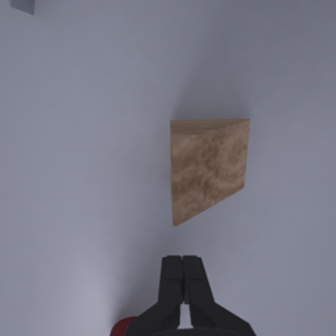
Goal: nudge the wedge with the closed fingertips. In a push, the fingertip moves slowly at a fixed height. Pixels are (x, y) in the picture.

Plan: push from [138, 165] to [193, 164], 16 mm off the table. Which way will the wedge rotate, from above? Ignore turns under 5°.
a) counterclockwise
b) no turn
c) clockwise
b
